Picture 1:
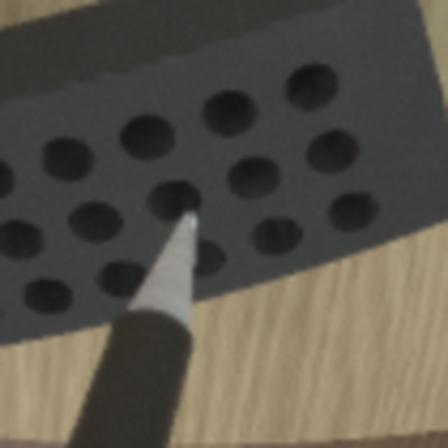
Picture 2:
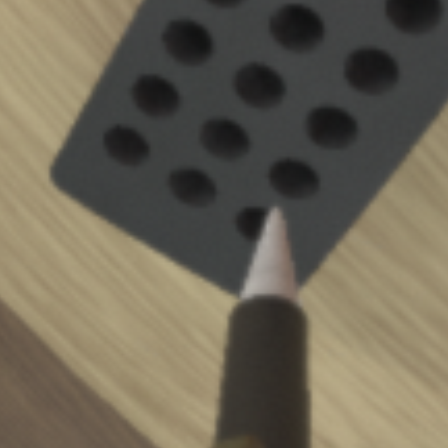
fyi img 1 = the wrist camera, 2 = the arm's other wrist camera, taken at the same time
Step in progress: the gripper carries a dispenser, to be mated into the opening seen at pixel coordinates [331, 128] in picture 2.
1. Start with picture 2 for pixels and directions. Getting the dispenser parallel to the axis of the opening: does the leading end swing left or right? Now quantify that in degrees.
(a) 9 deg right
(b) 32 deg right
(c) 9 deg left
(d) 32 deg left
a
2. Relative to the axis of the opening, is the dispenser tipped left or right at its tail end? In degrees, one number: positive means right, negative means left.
+9
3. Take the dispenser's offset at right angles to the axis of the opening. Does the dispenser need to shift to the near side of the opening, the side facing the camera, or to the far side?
near
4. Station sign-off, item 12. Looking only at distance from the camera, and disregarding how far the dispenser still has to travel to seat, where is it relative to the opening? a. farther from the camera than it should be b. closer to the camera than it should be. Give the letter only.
a
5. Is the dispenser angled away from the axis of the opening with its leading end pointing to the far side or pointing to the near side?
Far side
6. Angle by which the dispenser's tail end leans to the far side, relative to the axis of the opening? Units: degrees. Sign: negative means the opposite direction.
-10
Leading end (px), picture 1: (189, 217)
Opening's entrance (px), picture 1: (147, 138)
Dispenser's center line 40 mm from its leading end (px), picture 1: (131, 403)
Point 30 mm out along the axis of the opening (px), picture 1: (157, 254)
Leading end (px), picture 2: (276, 212)
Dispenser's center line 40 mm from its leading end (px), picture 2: (265, 383)
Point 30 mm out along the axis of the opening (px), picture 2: (287, 238)
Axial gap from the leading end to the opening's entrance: 20.9 mm
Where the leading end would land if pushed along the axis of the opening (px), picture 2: (307, 139)
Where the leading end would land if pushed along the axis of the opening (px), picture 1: (179, 140)
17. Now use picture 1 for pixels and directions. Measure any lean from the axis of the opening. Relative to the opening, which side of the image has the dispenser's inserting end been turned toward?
Right
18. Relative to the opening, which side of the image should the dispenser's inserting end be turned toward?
Left
